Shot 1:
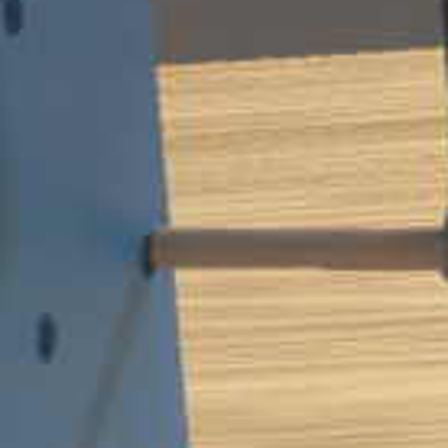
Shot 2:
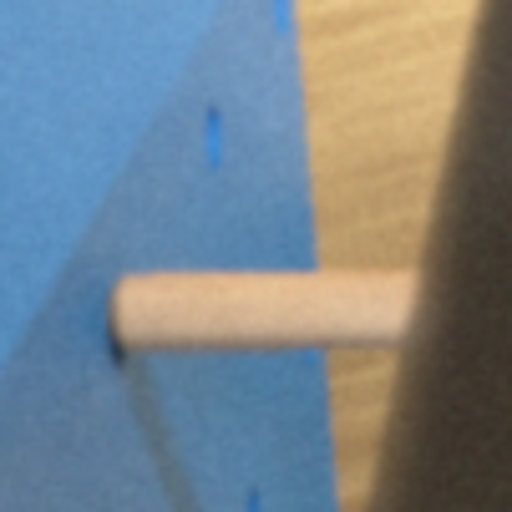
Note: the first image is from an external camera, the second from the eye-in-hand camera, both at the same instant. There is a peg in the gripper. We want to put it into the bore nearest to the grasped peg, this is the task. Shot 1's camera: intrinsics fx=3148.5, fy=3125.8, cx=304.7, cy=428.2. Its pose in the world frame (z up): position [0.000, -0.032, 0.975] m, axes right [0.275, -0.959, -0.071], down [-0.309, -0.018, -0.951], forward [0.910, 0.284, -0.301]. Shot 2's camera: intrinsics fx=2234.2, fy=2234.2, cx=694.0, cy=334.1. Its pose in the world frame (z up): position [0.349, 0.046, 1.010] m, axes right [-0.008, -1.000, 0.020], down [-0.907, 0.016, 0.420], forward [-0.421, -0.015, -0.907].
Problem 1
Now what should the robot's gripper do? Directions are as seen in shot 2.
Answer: Shift the peg 0.7 mm down in the image and 1.0 mm farther from the camera. Then guide it straight in.
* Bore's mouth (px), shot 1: (148, 256)
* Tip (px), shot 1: (152, 248)
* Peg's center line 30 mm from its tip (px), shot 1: (434, 248)
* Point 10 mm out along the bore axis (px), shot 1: (241, 256)
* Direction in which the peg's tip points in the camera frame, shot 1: [-0.96, -0.02, 0.28]
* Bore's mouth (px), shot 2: (117, 327)
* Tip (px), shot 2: (116, 314)
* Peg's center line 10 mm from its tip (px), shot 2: (294, 311)
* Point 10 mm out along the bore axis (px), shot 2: (295, 324)
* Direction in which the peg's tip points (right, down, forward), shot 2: [-1.00, 0.02, -0.02]
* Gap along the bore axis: 0.1 mm
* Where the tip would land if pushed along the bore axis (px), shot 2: (113, 314)
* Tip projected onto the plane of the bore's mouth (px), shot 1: (151, 248)

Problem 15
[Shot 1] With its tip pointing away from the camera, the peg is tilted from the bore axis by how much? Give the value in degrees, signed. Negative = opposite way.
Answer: 0
